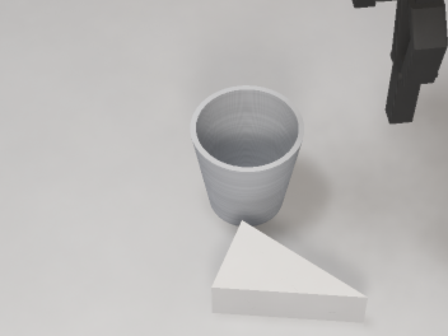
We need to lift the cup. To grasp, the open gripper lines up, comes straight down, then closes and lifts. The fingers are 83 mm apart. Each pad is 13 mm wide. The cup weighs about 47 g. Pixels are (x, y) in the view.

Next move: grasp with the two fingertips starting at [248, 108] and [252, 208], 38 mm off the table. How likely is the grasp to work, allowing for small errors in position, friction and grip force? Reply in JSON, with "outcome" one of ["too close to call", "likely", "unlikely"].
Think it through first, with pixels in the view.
Way in: clear.
The fingers overlap it by 33 mm from their tips.
Width at the pads: 70 mm
Once gripped, the pads press on it head-on.
Weight: about 47 g
Center of mass: [246, 165], 3 mm horizontally from the middle of where it's gripped
The pads can hold that.
Answer: {"outcome": "likely"}
